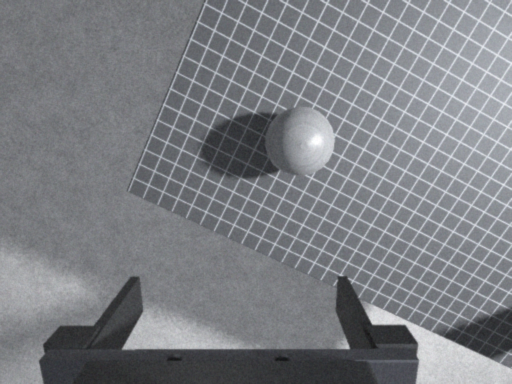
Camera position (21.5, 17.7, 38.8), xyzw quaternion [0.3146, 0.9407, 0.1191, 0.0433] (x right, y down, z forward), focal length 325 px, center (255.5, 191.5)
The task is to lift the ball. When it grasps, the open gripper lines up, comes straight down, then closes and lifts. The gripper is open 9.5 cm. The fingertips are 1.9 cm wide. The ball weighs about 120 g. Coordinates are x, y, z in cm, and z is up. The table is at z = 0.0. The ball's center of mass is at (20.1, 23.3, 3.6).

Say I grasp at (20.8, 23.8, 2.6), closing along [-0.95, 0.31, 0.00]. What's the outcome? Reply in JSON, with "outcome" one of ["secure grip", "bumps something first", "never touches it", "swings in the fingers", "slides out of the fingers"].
{"outcome": "secure grip"}
